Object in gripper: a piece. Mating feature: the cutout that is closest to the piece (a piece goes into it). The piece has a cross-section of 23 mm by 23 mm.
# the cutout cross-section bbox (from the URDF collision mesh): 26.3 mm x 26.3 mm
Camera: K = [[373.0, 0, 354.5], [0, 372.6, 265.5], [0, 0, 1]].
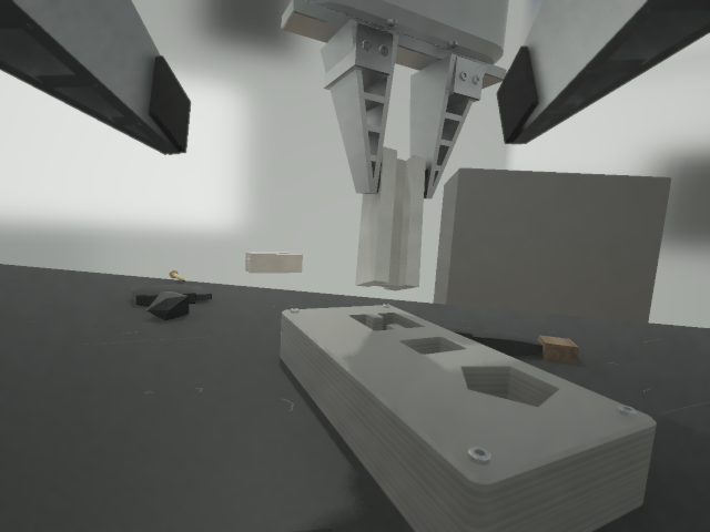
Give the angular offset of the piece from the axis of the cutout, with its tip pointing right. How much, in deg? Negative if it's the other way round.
+1

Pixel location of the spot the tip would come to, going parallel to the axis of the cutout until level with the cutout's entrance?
[383, 316]

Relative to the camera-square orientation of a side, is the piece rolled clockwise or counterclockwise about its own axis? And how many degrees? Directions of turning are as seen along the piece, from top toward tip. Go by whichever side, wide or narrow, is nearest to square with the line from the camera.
26 degrees counterclockwise

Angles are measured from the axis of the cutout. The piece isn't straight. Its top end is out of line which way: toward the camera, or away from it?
away

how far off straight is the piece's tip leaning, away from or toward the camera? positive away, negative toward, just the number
-17°

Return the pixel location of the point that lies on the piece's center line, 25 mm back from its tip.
[389, 236]

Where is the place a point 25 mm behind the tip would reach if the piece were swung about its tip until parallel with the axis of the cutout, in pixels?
[389, 234]

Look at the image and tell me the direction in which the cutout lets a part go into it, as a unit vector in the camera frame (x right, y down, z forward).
[-0.07, 0.99, 0.12]

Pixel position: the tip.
[385, 286]

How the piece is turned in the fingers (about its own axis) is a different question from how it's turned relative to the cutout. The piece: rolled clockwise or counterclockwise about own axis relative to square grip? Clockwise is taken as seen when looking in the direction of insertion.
clockwise

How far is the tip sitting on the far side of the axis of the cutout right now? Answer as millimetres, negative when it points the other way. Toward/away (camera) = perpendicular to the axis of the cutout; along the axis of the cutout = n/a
+9

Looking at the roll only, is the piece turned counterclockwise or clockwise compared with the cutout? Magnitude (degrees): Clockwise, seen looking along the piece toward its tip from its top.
6 degrees clockwise

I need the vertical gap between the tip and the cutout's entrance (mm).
15

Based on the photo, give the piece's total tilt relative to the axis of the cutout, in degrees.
17
